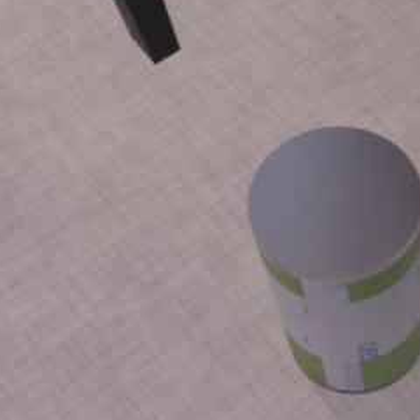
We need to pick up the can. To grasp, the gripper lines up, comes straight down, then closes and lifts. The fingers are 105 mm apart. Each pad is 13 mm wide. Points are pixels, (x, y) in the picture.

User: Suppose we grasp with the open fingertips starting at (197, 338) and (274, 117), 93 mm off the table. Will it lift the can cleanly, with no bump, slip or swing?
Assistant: No.
